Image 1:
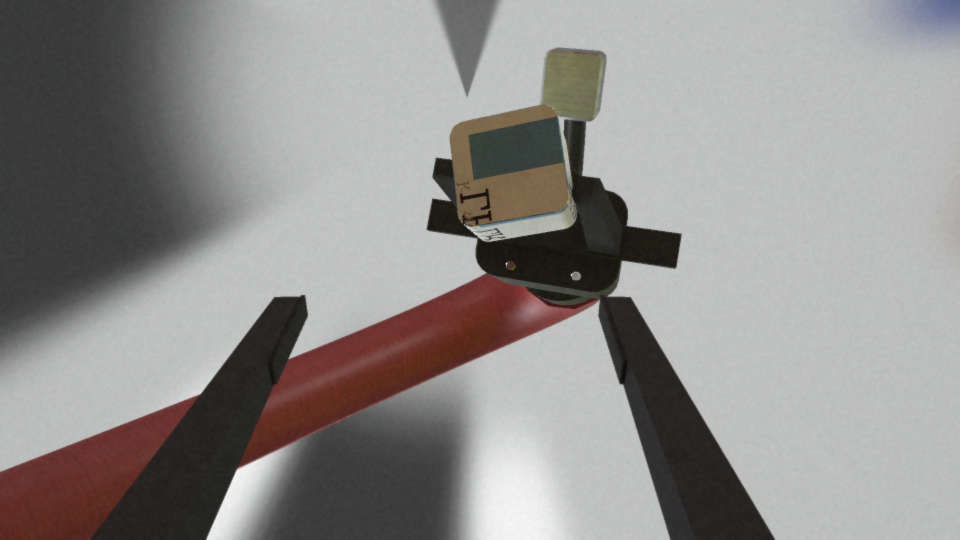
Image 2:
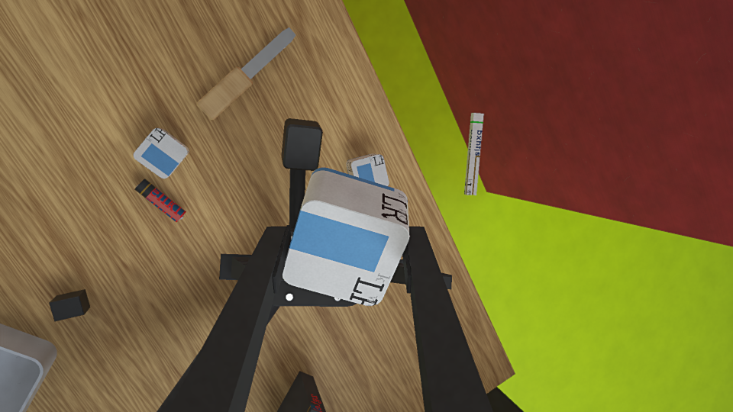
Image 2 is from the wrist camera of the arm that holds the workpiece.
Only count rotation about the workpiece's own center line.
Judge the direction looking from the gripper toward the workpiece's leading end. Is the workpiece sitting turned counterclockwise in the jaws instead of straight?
No
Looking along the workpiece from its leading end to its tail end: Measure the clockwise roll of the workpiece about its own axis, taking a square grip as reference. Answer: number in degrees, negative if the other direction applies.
-18
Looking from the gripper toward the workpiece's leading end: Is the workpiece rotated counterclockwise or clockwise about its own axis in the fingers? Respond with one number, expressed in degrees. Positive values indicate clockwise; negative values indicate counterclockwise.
+18
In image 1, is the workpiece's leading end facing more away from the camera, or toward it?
Toward
